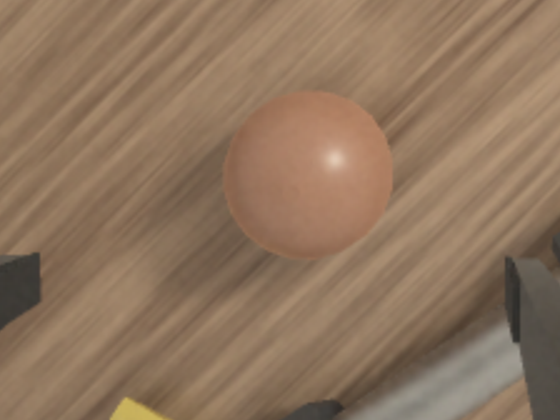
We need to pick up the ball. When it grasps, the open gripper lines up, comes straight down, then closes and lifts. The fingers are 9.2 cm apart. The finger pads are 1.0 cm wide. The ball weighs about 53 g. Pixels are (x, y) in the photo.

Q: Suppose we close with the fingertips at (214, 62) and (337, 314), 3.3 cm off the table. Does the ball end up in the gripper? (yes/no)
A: yes
